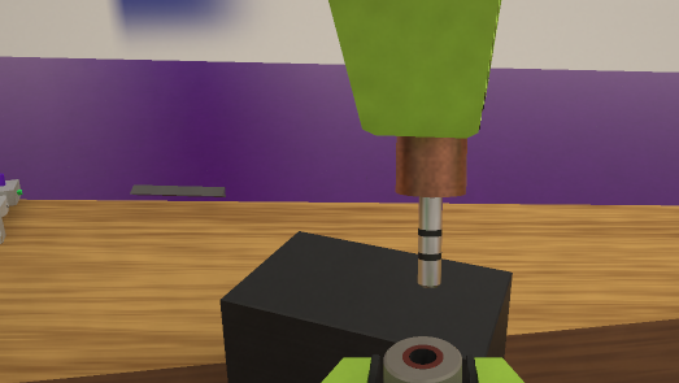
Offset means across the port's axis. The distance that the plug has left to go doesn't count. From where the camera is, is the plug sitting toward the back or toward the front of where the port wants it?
back
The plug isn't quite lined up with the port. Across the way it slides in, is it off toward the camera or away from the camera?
away
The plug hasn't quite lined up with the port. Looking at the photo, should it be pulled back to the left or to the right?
It should be pulled back to the left.
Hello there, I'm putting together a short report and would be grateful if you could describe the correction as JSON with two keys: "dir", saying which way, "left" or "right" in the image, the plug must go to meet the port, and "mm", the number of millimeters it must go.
{"dir": "left", "mm": 0.9}
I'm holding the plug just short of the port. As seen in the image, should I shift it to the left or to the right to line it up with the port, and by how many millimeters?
To the left, 0.9 mm
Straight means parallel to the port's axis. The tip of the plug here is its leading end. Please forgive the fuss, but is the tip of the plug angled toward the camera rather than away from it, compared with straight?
Yes
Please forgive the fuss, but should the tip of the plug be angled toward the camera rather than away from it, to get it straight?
No
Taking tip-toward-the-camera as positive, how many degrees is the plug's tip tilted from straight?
10 degrees
